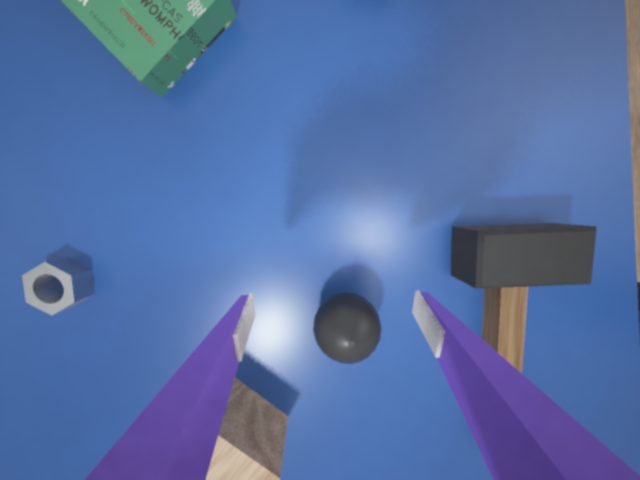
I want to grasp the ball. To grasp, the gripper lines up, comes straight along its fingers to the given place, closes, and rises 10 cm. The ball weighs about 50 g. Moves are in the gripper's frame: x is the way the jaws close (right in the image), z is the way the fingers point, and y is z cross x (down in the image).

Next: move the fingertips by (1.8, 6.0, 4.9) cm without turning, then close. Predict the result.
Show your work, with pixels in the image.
Open fingertips: (295, 327) and (406, 325)
Their height above the table: 1.7 cm
Way in: clear.
The fingers overlap it by 3.6 cm from their tips.
Width at the pads: 5.4 cm
Once gripped, the pads press on it head-on.
Weight: about 50 g
Center of mass: (346, 326)
The pads can hold that.
Answer: It's held firmly, and lifts cleanly.

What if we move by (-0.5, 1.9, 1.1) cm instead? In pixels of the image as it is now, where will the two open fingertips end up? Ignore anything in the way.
(253, 319) and (397, 316)

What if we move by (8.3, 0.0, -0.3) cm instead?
(396, 304) and (556, 302)
